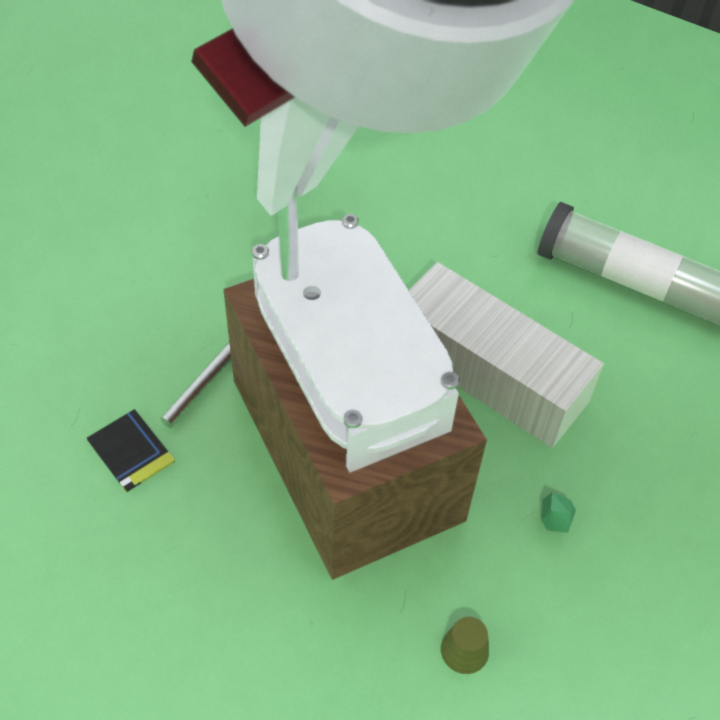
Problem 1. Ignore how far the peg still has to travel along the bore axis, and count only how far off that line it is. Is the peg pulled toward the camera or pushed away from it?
pushed
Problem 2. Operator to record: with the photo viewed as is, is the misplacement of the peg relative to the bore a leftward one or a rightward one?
Leftward
